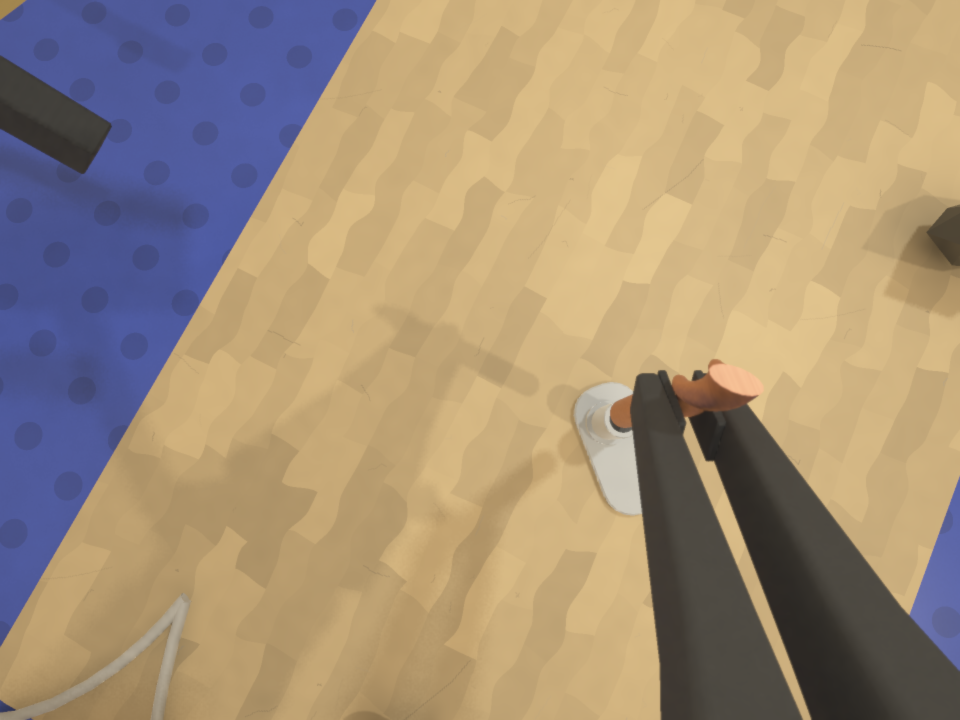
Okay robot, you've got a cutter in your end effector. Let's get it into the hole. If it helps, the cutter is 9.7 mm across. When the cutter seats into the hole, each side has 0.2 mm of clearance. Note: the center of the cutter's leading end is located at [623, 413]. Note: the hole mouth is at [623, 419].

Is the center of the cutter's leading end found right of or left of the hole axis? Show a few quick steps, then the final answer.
Leading end at [623, 413], hole at [623, 419]
Gap along the axis ≈ 19.4 mm
Pushed straight in, it lands at [612, 416]
Its miss has a component of 10.8 px left
Scale that way ≈ 2.7 px/mm
Offset = 10.8 / 2.7 = 4.0 mm
Final answer: left
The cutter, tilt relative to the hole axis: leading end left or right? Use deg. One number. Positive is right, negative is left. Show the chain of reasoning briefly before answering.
Leading end at [623, 413]
50 mm back along its center line: [660, 402]
If it were straight, that would be at [667, 401]
The difference has a component of 7.1 px left
At about 3.89 px/mm, that's 7.1 / 3.89 = 1.8 mm
Its rear end leans asin(1.8 / 50) = 2° that way, so its leading end points right
Final answer: 2
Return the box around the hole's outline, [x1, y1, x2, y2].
[609, 405, 636, 432]
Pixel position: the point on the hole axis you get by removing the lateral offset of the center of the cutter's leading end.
[635, 416]
